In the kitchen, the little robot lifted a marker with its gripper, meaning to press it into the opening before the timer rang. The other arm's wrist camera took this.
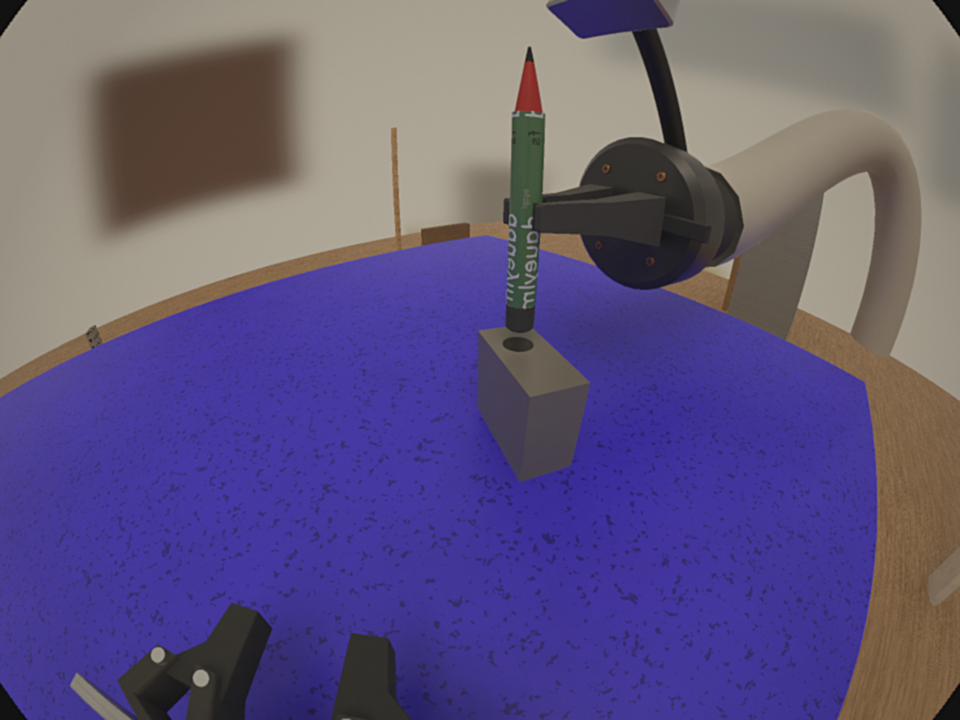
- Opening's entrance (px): [518, 344]
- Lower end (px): [519, 327]
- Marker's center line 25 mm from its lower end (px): [522, 272]
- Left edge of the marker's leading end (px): [507, 326]
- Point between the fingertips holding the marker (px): [520, 214]
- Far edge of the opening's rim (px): [518, 336]
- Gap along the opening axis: 8.1 mm
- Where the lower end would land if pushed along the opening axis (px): [518, 344]
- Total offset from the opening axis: 0.1 mm
